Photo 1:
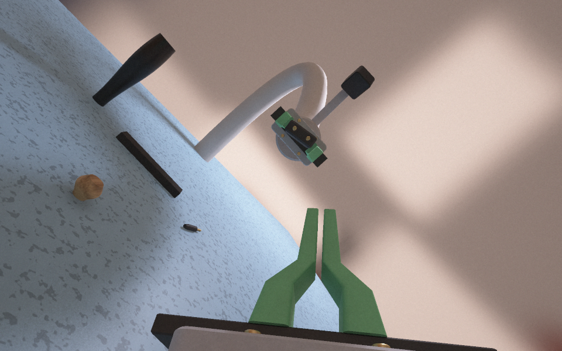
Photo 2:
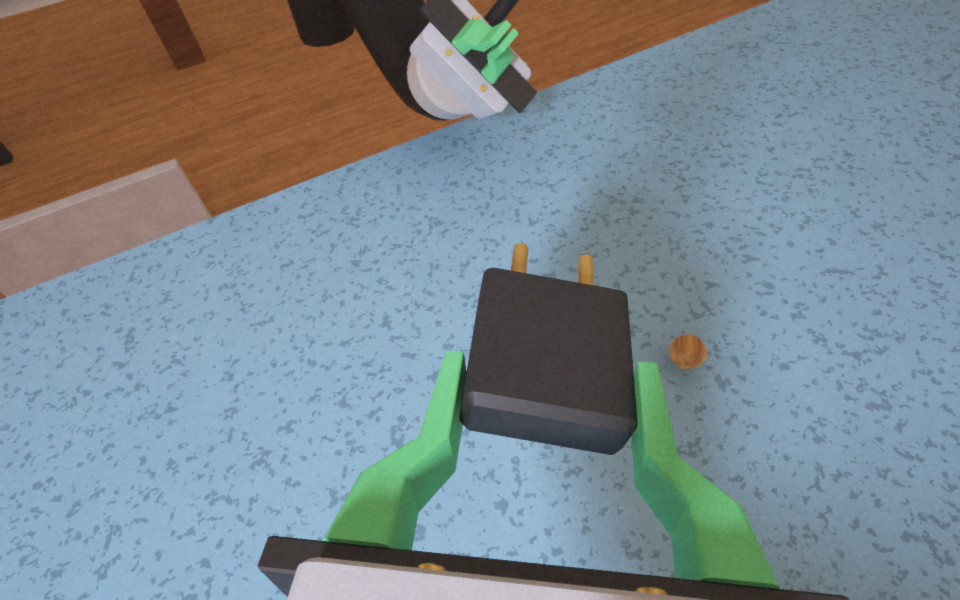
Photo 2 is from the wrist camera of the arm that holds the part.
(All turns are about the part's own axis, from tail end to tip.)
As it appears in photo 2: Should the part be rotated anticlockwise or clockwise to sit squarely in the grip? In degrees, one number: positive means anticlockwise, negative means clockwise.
11
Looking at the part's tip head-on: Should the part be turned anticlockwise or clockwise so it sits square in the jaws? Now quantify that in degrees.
clockwise, 11°
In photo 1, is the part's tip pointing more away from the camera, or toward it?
toward
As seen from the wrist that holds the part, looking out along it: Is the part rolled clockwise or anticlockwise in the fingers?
clockwise
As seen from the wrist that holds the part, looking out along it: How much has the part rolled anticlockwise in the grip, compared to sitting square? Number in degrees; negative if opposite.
-11
